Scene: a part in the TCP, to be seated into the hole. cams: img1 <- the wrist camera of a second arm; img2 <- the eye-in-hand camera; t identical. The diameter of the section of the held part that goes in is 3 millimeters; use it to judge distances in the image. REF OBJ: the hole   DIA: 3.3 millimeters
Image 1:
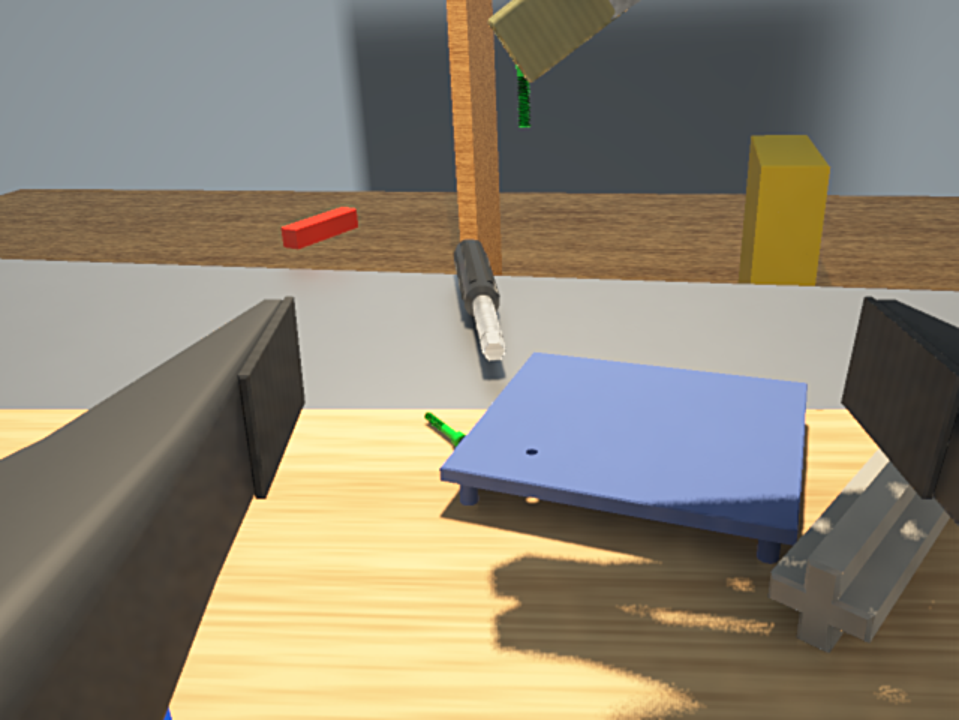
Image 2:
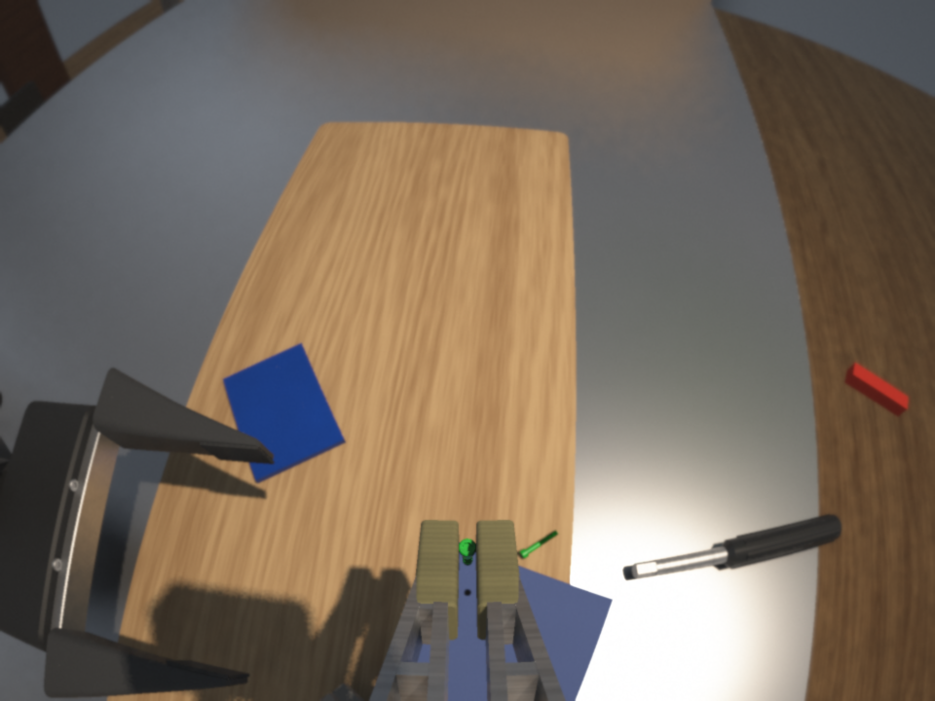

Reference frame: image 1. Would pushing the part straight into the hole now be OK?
Yes. It's lined up and straight, so push it straight in.
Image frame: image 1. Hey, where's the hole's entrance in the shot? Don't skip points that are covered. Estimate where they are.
(531, 451)
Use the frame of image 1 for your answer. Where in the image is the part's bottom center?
(524, 126)
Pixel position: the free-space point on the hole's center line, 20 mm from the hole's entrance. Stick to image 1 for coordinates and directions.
(530, 384)
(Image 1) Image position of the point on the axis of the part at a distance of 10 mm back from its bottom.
(523, 79)
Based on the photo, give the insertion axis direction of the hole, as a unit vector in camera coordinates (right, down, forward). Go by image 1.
[0.05, 0.91, 0.41]
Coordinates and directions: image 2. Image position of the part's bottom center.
(467, 560)
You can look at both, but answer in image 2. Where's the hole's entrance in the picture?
(467, 592)
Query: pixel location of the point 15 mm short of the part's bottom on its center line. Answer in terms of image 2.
(467, 551)
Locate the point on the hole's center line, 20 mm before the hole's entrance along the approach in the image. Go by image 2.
(467, 587)
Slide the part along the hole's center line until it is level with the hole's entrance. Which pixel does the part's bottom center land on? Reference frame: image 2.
(467, 592)
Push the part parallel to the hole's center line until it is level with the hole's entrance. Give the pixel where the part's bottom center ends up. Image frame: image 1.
(532, 451)
